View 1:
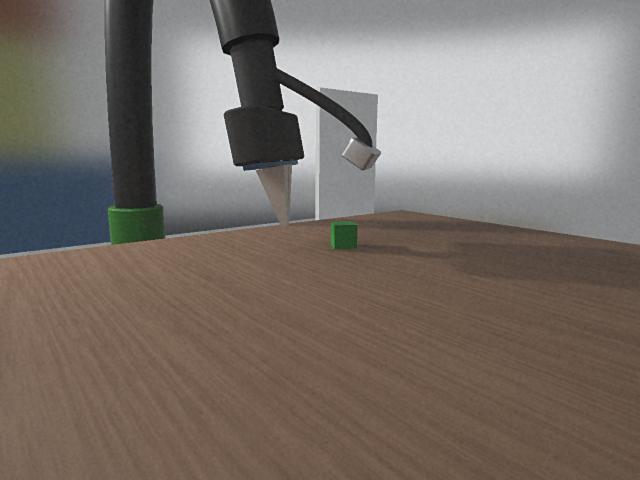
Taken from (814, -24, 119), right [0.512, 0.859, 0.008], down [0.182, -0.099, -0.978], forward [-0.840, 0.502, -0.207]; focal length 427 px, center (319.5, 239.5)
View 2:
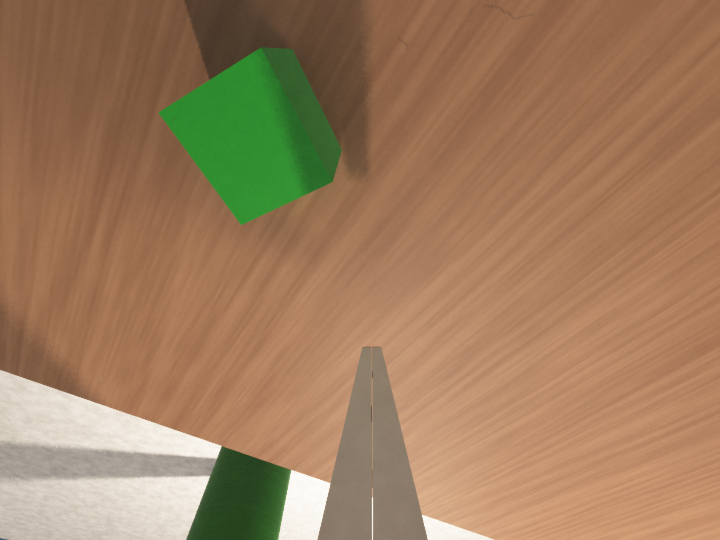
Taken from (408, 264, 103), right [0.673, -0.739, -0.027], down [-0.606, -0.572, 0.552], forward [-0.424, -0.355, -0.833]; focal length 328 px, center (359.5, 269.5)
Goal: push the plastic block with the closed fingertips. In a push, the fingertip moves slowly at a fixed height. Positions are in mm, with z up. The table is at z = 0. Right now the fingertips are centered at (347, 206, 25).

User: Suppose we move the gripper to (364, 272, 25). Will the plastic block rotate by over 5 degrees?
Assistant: Yes

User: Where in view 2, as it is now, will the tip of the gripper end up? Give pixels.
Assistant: (225, 185)

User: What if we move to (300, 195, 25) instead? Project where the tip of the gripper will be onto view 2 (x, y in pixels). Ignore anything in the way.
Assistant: (312, 419)

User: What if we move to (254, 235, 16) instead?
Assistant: (184, 406)

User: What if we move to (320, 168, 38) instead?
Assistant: (395, 459)
